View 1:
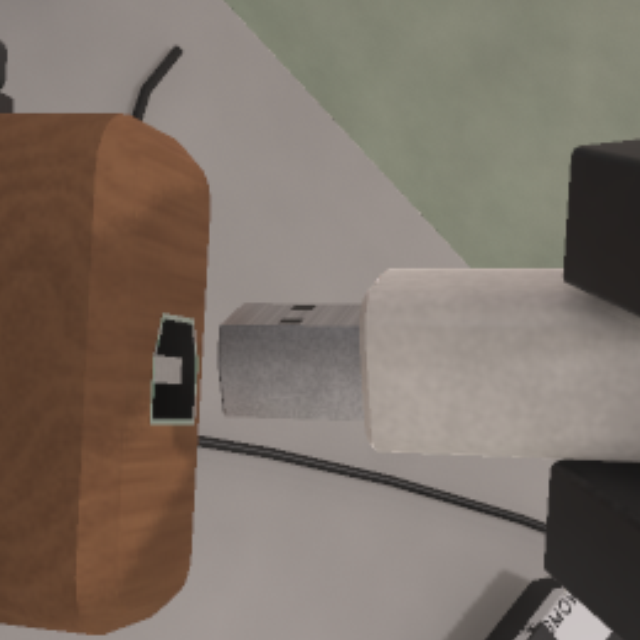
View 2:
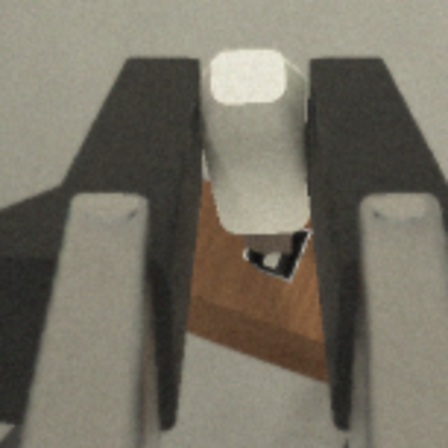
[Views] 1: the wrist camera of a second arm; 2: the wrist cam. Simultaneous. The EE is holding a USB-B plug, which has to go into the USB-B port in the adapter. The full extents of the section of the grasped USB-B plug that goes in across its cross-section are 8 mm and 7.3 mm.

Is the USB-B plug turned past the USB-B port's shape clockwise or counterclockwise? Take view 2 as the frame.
counterclockwise
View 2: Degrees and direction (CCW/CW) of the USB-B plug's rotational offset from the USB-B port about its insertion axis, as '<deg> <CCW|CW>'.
22 CCW
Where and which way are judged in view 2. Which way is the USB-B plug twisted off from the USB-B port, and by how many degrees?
Counterclockwise, 22°
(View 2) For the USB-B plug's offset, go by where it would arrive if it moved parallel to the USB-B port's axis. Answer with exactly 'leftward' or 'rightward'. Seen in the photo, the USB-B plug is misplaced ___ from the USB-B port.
leftward
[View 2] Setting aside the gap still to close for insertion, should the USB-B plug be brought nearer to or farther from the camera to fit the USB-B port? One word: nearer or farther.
nearer
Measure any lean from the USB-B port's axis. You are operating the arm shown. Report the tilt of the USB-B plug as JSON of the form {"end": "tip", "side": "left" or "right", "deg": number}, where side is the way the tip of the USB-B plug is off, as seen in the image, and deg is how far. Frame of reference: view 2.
{"end": "tip", "side": "right", "deg": 2}
